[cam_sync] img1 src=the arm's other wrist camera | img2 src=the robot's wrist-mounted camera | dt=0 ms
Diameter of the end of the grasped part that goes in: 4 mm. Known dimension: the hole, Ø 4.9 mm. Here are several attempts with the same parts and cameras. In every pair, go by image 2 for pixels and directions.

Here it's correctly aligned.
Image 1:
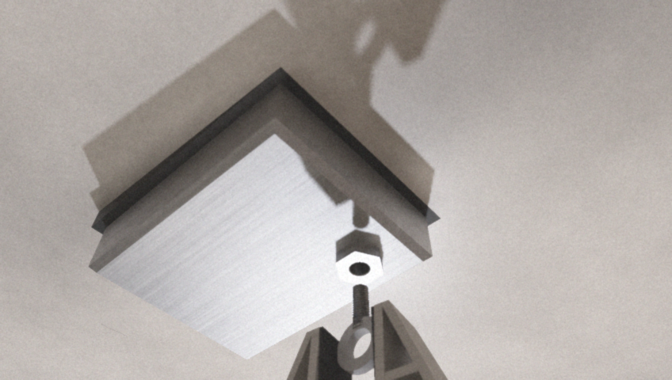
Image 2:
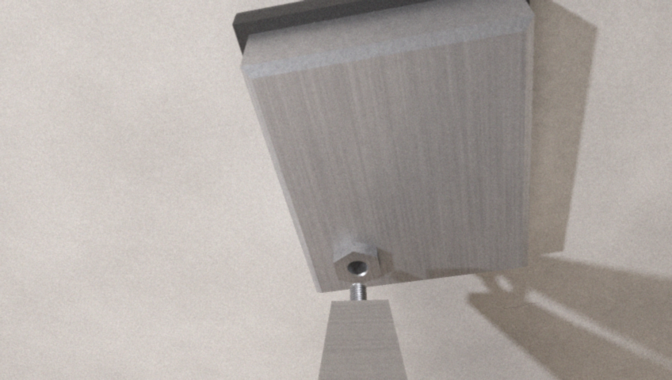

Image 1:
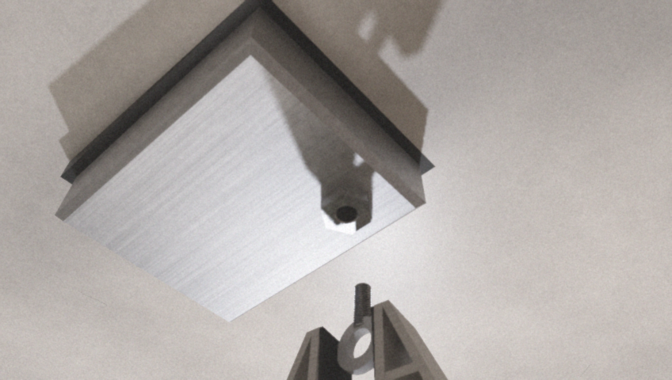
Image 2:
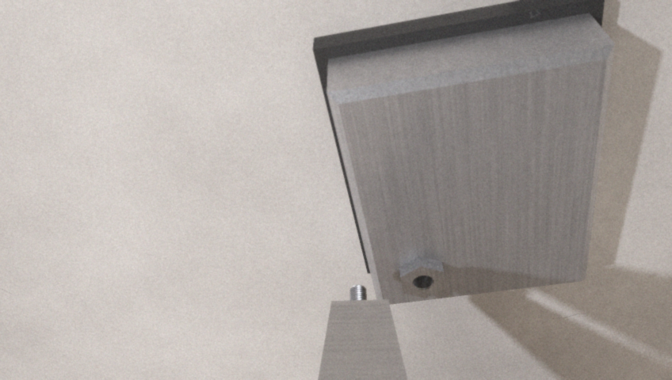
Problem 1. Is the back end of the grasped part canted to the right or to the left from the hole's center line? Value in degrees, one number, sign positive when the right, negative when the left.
0
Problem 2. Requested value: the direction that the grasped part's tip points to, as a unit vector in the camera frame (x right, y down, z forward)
[0.00, -0.60, 0.80]
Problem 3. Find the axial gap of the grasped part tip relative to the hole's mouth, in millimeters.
6.6

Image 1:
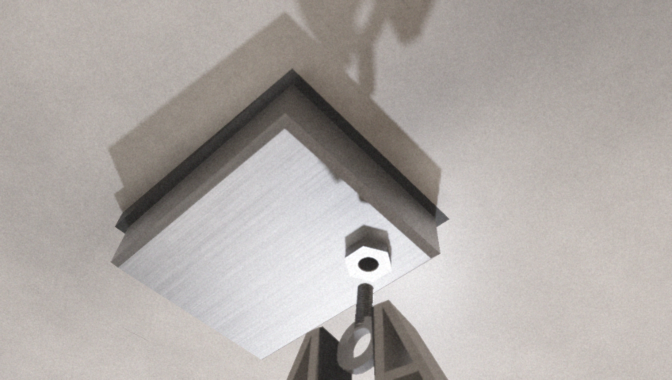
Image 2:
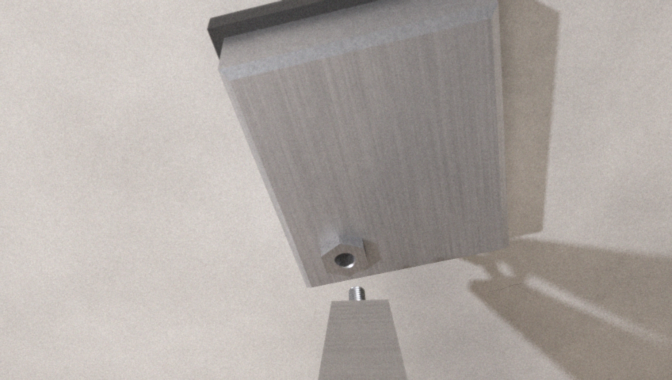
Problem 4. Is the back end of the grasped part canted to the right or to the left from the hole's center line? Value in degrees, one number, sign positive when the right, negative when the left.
-2
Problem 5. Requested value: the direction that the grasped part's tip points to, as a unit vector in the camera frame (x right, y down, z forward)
[-0.03, -0.57, 0.82]
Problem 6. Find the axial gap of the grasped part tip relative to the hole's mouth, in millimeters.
9.6
